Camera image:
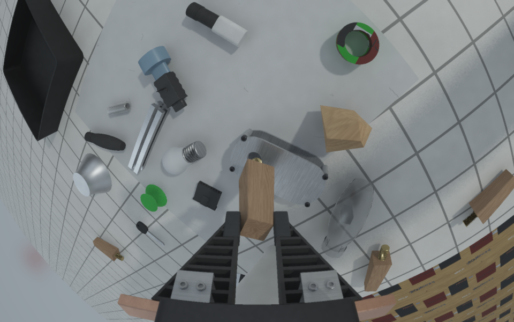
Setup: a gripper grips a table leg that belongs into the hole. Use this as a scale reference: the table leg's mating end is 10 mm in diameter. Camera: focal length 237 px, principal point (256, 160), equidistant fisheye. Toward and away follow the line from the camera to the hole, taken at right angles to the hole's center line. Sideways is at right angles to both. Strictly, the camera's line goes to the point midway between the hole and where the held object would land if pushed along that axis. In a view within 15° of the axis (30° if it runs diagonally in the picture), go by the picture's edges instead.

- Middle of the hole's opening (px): (254, 158)
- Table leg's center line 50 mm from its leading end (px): (256, 202)

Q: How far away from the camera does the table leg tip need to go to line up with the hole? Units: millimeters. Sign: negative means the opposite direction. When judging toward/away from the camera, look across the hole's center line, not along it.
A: -0.8

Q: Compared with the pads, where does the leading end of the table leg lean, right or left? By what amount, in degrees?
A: 0.0°
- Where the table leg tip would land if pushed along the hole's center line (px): (257, 161)
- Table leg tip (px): (256, 162)

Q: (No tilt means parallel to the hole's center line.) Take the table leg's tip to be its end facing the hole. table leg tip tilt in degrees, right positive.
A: -14.8

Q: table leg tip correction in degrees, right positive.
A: 14.8
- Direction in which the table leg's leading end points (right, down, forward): [0.00, -0.52, 0.86]
